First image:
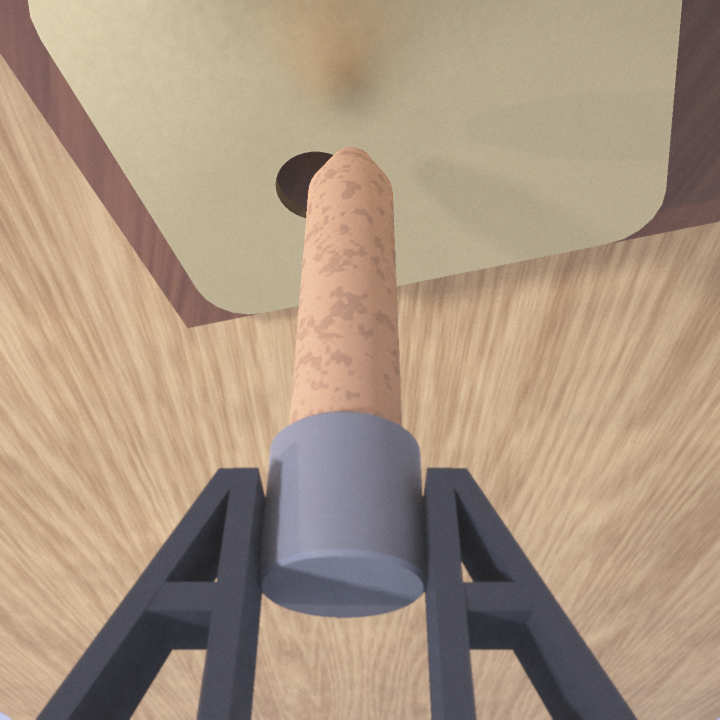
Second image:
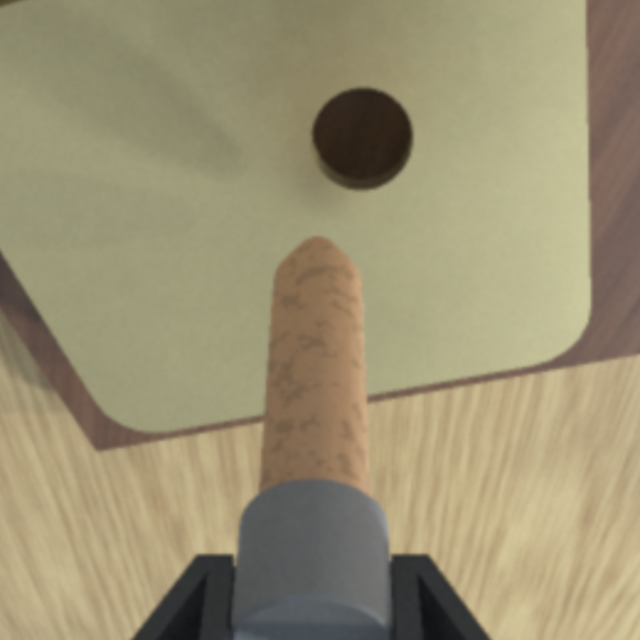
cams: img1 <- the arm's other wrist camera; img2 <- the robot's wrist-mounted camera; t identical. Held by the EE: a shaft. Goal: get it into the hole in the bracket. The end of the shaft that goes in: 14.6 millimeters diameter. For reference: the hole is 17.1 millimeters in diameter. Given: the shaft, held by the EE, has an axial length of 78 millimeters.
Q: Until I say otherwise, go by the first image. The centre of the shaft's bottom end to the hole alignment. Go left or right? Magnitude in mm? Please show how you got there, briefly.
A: Tip at [351, 164], hole at [317, 187]
Gap along the axis ≈ 11.9 mm
Pushed straight in, it lands at [350, 127]
Its miss has a component of 32.9 px right
Scale that way ≈ 5.03 px/mm
Offset = 32.9 / 5.03 = 6.5 mm
Final answer: left, 6.5 mm
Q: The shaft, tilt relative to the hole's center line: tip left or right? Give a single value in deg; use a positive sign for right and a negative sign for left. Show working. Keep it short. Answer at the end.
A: Tip at [351, 164]
50 mm back along its center line: [346, 384]
If it were straight, that would be at [355, 383]
The difference has a component of 8.4 px left
At about 7.36 px/mm, that's 8.4 / 7.36 = 1.1 mm
Its tail end leans asin(1.1 / 50) = 1° that way, so its tip points right
Final answer: 1
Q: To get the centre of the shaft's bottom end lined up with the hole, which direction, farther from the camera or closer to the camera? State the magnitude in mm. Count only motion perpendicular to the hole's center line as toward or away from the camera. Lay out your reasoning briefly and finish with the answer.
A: The first image: tip at [351, 164], hole at [317, 187]
The second image: tip at [317, 256], hole at [362, 141]
Let g be the gap along the axis, d the offset away from the first image's camera, and s the offset to the right in the first image
s ≈ 6.5 mm
In the first image it looks -4.3 mm out along the axis: 0.6 g + 0.8 d - 0.03 s = -4.3
In the second image it looks 17.4 mm out along the axis: 0.44 g - 0.9 d - 0.07 s = 17.4
Solving: g = 11.9 mm, d = -14.0 mm
Final answer: farther, 14.0 mm
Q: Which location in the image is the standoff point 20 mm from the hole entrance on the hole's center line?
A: [315, 252]
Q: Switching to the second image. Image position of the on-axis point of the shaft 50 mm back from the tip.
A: [314, 466]
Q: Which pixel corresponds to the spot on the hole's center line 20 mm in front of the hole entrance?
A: [362, 206]
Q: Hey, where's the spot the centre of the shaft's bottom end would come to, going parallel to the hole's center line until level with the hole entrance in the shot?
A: [319, 218]
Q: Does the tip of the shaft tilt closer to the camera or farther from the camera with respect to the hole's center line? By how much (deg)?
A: 0°
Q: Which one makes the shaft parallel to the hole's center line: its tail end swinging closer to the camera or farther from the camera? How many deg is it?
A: 0°
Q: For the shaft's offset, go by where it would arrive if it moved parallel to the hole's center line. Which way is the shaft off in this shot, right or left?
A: It's off to the left.
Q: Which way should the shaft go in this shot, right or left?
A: It should go right.
